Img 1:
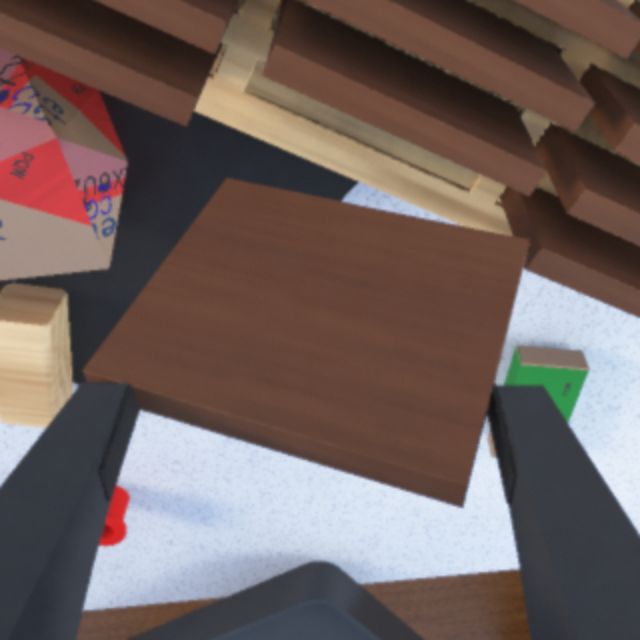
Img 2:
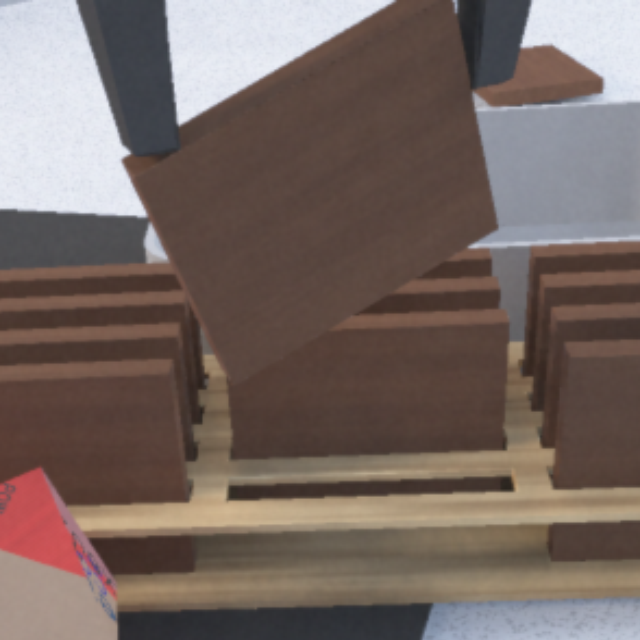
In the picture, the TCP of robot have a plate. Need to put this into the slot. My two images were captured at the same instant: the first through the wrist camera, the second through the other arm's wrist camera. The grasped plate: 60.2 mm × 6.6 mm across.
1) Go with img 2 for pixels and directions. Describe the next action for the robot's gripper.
Tilt the plate's tail end 13° to the right and 18° away from the viewer, pivoting on its leading end. Twist it 25° clockwise, as seen from its tail end. Move the plate 1 mm to the right. Then slide it straight in.
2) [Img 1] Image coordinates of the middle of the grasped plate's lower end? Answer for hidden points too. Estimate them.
(369, 219)
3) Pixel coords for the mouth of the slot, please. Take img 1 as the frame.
(369, 129)
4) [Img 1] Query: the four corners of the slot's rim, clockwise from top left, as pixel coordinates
(257, 60), (487, 165), (470, 192), (243, 92)
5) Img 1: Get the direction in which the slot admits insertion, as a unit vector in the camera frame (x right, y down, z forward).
[0.01, -0.56, 0.83]
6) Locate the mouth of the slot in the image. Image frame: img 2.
(369, 484)
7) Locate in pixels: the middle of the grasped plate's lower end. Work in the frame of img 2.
(359, 298)
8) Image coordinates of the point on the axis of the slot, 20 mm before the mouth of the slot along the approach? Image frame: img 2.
(367, 404)
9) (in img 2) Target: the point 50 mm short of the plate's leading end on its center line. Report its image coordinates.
(287, 81)
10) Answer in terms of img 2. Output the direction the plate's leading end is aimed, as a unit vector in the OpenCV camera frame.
[0.29, 0.57, 0.77]
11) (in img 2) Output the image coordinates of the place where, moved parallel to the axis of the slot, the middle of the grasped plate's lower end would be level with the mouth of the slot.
(363, 483)
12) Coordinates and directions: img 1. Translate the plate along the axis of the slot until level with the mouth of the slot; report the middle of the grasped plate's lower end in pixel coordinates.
(365, 127)
